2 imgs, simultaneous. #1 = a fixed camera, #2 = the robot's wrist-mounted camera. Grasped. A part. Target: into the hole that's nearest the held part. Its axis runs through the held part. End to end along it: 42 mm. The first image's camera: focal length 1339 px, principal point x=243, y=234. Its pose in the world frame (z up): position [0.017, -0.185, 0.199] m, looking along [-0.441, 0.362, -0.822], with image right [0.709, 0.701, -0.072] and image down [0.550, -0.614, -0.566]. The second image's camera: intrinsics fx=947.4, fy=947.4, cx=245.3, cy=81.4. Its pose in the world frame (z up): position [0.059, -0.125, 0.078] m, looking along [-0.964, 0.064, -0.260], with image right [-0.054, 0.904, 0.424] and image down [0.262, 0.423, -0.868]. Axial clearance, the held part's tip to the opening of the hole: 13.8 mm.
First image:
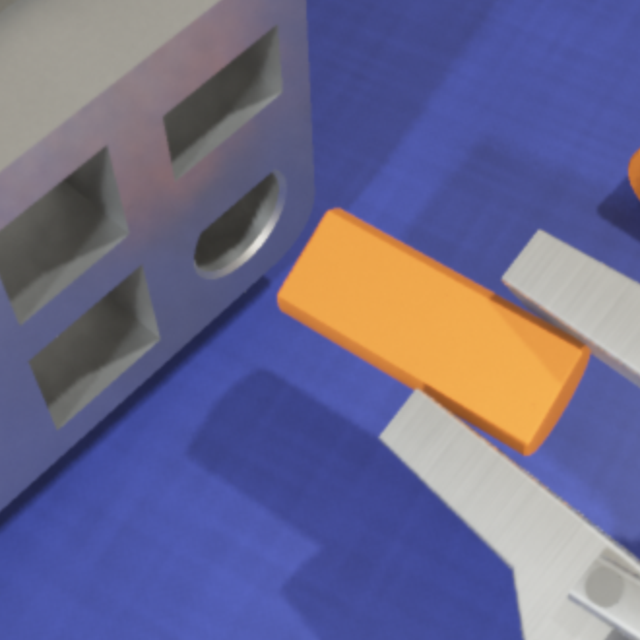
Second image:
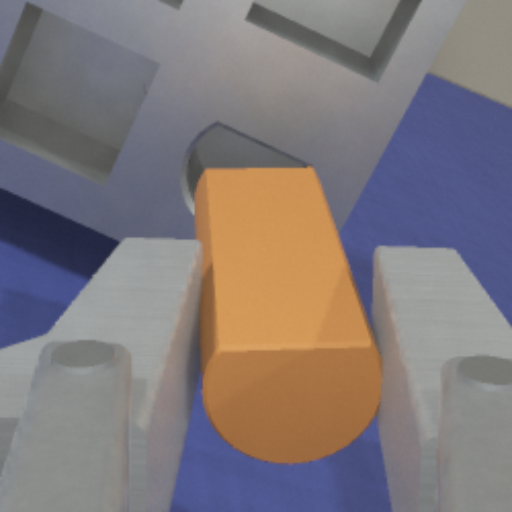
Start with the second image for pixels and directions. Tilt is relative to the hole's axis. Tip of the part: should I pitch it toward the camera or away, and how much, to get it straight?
Away, 2°

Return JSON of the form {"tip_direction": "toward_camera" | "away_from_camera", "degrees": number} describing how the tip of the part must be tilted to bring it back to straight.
{"tip_direction": "away_from_camera", "degrees": 2}

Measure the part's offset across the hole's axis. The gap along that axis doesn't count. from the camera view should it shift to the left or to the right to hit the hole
to the left

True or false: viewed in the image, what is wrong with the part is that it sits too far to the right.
True

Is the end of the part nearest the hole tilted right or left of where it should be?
left

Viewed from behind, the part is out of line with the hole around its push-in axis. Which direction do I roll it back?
Clockwise

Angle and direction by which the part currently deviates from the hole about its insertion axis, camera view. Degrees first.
24° counterclockwise

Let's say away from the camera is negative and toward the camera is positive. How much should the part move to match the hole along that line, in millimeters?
-2.5 mm
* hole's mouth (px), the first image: x=241, y=225
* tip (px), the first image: x=310, y=259
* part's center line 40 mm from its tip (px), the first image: x=546, y=394
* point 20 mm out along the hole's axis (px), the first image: x=336, y=298
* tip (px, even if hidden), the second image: x=258, y=200
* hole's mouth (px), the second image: x=247, y=179
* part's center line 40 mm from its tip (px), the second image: x=292, y=377
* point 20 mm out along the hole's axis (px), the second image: x=239, y=233
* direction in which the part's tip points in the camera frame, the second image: [-0.07, -0.32, 0.95]
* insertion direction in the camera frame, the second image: [0.05, -0.26, 0.96]
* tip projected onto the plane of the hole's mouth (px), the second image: x=262, y=165
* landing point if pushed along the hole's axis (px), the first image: x=245, y=209
